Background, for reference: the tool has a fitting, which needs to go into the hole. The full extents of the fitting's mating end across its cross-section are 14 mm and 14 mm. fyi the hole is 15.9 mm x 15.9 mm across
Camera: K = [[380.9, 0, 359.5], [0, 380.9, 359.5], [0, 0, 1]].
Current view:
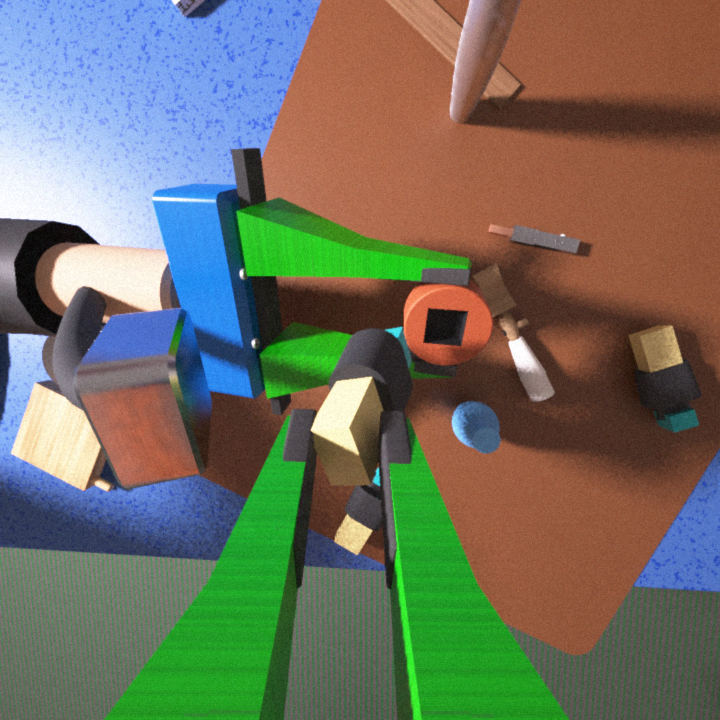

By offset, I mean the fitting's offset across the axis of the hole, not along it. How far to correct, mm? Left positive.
-22 mm
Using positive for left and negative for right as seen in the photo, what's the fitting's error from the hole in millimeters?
+22 mm
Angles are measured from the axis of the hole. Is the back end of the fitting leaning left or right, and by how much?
Left, 9.4°
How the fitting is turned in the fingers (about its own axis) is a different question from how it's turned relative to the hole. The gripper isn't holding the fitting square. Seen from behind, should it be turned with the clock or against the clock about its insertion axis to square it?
It should be turned with the clock.
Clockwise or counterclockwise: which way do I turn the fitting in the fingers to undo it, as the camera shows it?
clockwise
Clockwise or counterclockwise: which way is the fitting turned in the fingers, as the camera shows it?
counterclockwise
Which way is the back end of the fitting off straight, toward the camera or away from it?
Toward the camera, by 2.2°.
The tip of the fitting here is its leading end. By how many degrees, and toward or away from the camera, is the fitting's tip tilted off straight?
2.2 degrees, away from the camera.
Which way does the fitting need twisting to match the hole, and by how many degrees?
Clockwise, 20.0°
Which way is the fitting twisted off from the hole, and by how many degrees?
Counterclockwise, 20.0°
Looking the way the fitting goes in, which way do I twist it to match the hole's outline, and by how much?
Clockwise, 20.0°
